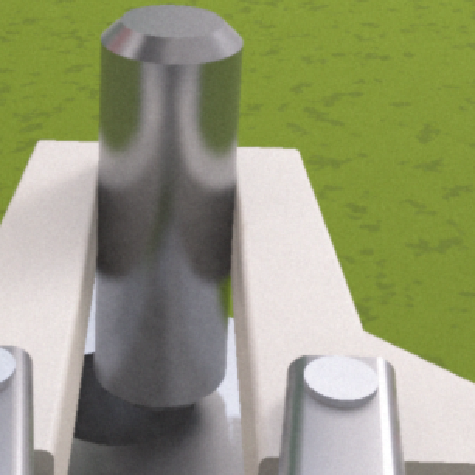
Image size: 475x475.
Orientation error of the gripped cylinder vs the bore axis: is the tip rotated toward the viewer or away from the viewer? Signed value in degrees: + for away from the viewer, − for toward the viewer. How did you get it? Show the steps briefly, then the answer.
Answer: If it were straight, the gripped cylinder would be seen about 55° from end-on
It's seen about 55° from end-on
Its tail end leans 55 - 55 = 0°
Answer: 0
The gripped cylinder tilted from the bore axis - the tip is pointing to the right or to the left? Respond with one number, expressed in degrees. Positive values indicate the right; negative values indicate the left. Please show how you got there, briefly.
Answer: Tip at [159, 381]
30 mm back along its center line: [170, 81]
If it were straight, that would be at [170, 81]
The difference has a component of 0.0 px to the left
At about 11.46 px/mm, that's 0.0 / 11.46 = 0.0 mm
Its tail end leans asin(0.0 / 30) = 0° that way
Answer: 0
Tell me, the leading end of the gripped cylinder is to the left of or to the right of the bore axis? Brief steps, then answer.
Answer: Tip at [159, 381], bore at [117, 394]
Gap along the axis ≈ 1.3 mm
Pushed straight in, it lands at [159, 394]
Its miss has a component of 41.4 px to the right
Scale that way ≈ 10.68 px/mm
Offset = 41.4 / 10.68 = 3.9 mm
Answer: right
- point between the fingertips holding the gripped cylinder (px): [166, 190]
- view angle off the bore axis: 55 degrees
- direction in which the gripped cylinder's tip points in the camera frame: [-0.04, 0.97, 0.26]
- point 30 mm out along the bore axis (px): [125, 95]
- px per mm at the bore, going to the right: 10.7
